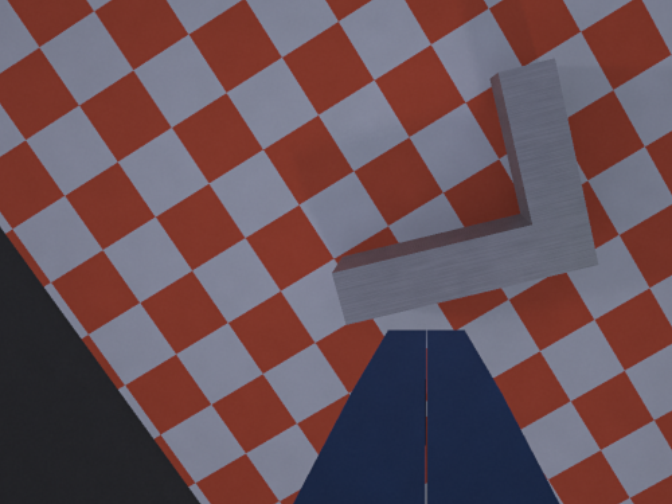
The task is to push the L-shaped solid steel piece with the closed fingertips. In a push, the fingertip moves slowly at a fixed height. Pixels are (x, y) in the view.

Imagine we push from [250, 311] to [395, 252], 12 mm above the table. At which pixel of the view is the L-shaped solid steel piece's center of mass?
[489, 217]

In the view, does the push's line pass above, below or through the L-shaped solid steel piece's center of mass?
Through it

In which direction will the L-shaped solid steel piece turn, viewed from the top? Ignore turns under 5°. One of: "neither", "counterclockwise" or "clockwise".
neither
